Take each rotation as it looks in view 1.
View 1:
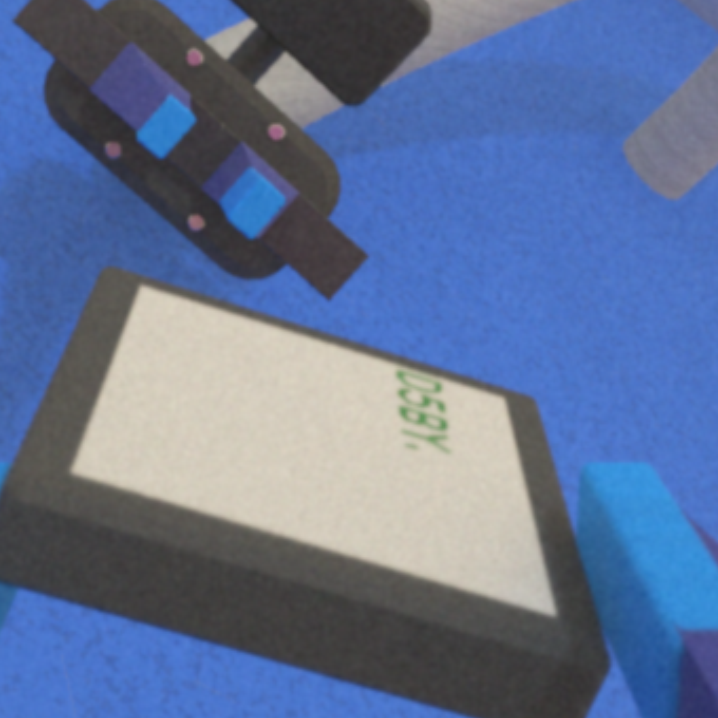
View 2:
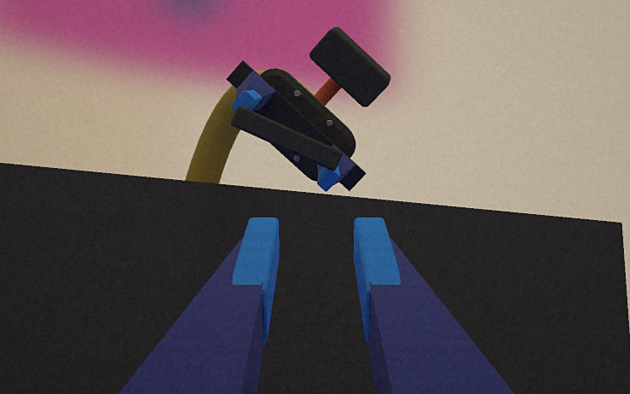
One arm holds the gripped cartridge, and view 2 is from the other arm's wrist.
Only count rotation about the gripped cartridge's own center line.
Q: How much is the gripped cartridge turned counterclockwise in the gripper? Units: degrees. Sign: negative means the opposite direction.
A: -18
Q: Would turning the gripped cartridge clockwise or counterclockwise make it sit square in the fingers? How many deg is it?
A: 18 deg counterclockwise
